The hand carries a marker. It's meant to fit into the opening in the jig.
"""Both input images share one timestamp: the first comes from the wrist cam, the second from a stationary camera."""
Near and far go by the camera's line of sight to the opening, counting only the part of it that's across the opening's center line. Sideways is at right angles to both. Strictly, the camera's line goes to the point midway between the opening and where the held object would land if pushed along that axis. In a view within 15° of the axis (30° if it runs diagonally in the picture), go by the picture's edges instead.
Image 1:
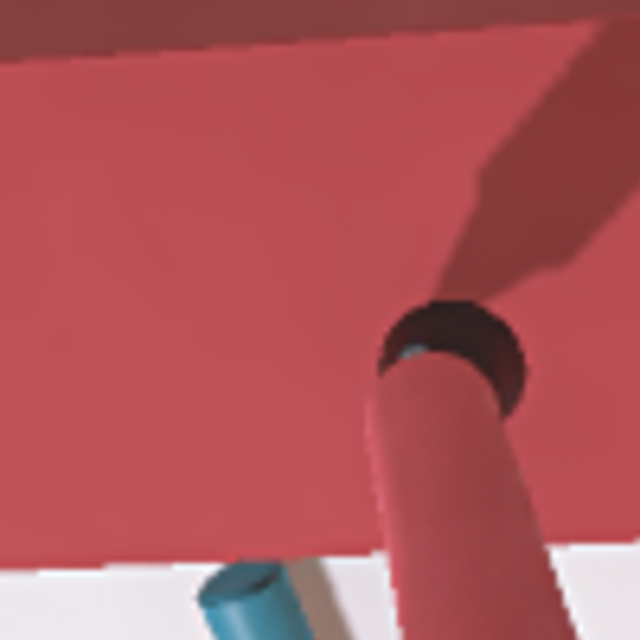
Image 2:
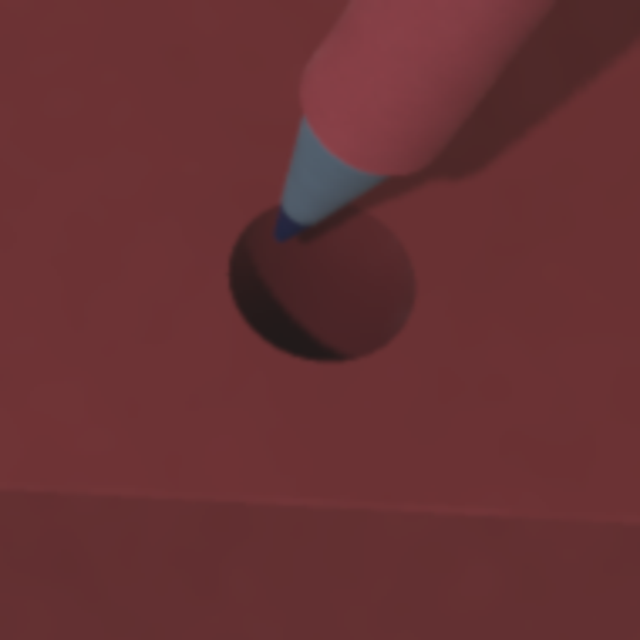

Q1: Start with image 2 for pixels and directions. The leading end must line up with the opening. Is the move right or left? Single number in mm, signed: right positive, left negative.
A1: 4.0

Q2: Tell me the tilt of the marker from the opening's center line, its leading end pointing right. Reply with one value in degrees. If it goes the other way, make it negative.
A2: -10

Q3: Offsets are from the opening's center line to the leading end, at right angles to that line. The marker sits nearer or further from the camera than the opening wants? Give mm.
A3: Further, 1.7 mm.

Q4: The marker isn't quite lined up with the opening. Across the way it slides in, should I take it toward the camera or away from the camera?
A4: toward
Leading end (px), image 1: (413, 348)
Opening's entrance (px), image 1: (452, 370)
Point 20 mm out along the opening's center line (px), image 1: (431, 450)
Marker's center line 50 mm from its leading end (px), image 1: (469, 566)
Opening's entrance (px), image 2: (322, 279)
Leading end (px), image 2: (280, 235)
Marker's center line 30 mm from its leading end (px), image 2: (437, 21)
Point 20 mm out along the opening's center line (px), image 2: (374, 138)
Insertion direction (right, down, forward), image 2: [-0.05, 0.39, 0.92]
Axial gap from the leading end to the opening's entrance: 1.3 mm
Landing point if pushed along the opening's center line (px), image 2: (277, 244)
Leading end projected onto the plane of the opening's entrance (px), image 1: (415, 344)
